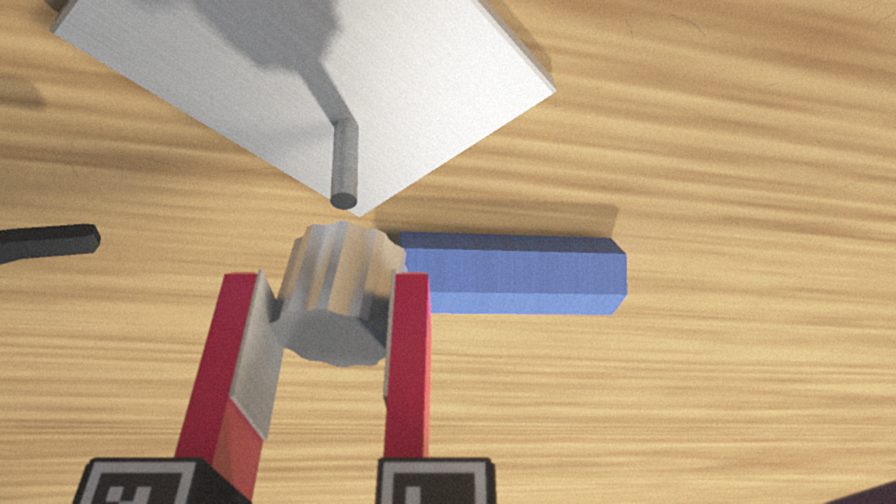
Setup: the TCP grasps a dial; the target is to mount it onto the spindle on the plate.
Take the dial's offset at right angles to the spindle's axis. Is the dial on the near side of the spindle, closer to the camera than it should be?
No
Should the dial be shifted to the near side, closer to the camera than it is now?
Yes
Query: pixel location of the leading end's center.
[351, 256]
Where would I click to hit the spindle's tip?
[343, 201]
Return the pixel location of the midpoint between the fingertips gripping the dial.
[336, 299]
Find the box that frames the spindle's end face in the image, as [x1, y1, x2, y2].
[329, 192, 357, 209]
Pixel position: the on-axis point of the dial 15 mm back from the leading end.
[338, 314]
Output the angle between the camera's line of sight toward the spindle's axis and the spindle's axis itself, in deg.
50°
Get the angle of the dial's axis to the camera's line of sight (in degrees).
57°
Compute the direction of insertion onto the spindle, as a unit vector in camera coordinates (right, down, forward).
[-0.07, -0.82, 0.57]
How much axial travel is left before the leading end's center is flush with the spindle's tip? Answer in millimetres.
13.0 mm
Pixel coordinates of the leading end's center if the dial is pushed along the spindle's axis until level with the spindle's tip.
[352, 212]
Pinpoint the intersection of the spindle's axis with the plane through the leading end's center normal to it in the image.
[341, 246]
